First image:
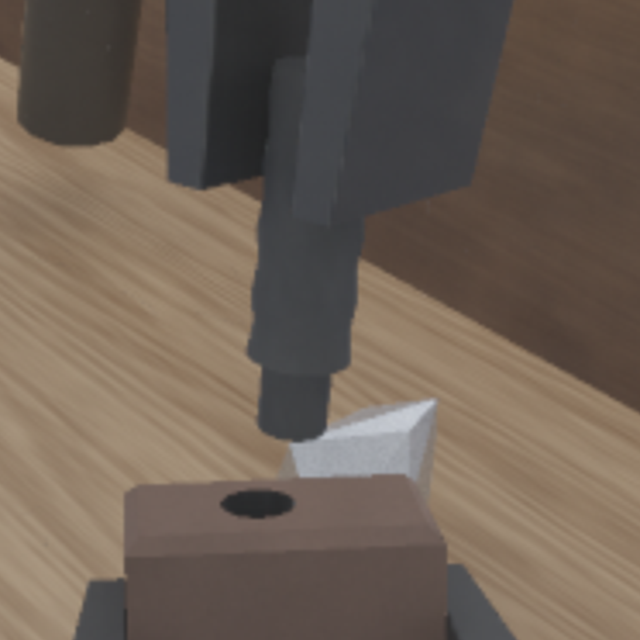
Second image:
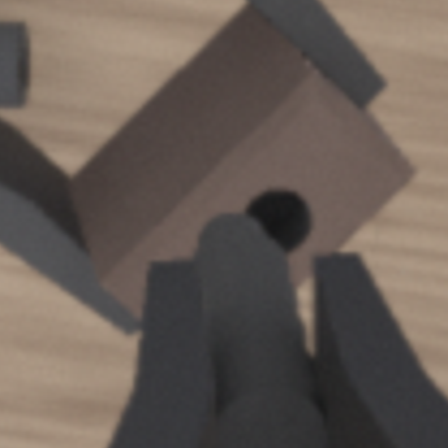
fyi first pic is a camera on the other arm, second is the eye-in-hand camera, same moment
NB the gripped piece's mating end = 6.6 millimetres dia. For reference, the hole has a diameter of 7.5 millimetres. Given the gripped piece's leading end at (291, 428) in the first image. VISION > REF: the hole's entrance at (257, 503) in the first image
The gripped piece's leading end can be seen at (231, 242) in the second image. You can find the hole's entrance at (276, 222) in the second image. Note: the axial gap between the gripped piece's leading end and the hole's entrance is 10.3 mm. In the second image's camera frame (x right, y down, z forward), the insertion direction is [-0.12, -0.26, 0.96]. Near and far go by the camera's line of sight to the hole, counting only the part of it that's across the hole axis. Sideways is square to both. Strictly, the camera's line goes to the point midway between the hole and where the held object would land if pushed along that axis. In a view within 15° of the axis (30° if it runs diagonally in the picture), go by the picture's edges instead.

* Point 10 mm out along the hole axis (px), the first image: (255, 408)
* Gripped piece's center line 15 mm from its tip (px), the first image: (306, 275)
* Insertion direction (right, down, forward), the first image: [0.04, 0.97, 0.24]
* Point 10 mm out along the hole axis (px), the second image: (301, 266)
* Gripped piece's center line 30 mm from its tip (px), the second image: (264, 411)
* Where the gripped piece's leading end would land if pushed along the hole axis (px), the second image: (209, 197)
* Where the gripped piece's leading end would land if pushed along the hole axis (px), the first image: (293, 531)

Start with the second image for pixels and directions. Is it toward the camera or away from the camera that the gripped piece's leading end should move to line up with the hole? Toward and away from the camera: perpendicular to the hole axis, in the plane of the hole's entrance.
Away

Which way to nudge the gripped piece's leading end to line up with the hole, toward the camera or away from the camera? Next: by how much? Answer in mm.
Away, 6 mm

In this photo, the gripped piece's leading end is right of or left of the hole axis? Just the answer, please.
Left

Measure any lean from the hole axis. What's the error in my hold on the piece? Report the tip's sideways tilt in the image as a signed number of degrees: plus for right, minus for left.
7°

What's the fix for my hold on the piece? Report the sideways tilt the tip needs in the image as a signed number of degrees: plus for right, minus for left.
-7°
